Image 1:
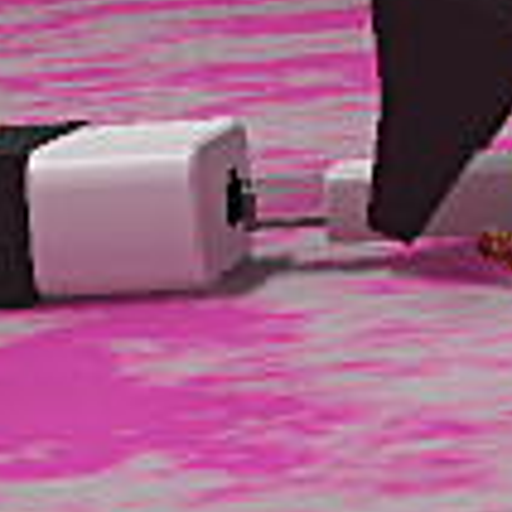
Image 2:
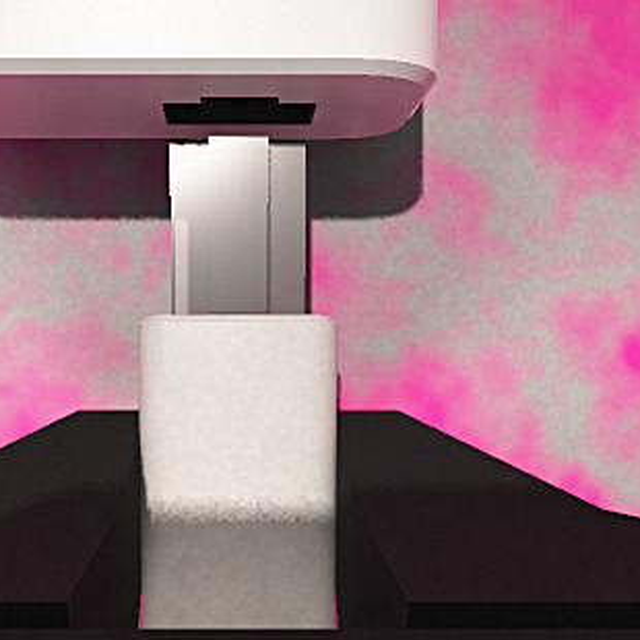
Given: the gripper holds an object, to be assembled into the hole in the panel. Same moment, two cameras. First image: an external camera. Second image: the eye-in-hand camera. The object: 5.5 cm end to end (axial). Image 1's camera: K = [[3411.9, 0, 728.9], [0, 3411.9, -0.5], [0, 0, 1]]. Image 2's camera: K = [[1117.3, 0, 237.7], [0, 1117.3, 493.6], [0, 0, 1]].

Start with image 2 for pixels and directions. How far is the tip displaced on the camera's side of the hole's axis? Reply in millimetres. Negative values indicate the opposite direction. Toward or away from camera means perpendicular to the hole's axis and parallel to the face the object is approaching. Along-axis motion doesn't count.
-1.1

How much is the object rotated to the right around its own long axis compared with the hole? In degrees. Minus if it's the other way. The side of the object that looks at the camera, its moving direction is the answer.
-0.3
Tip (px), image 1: (249, 207)
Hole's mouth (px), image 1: (234, 202)
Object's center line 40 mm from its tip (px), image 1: (472, 194)
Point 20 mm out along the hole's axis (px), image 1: (345, 195)
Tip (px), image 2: (238, 147)
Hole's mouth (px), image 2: (239, 114)
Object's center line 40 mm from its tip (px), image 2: (238, 591)
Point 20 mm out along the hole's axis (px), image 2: (239, 345)
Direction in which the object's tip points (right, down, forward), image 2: [0.00, -0.99, -0.11]
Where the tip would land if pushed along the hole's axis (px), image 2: (238, 117)
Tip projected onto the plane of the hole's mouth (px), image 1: (235, 208)
